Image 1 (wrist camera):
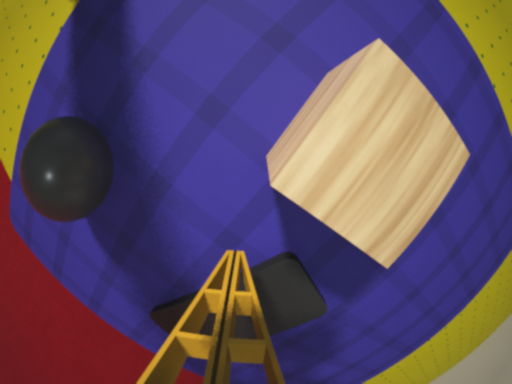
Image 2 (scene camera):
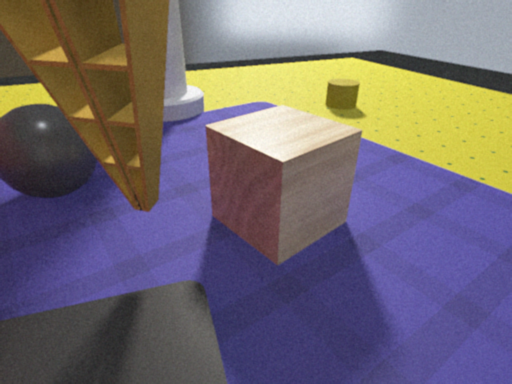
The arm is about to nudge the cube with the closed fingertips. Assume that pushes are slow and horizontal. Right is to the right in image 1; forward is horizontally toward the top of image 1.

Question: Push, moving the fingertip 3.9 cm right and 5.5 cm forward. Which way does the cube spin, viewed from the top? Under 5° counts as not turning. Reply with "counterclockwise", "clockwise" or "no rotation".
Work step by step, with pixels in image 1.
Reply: The push goes from (235, 257) to (327, 140).
In image 1, it goes mostly up.
The center of mass is at (359, 152). Projected to the push's height, it's at (363, 153).
The push's line passes left of the center of mass.
Pushing up, left of the center of mass, turns it clockwise.
Answer: clockwise
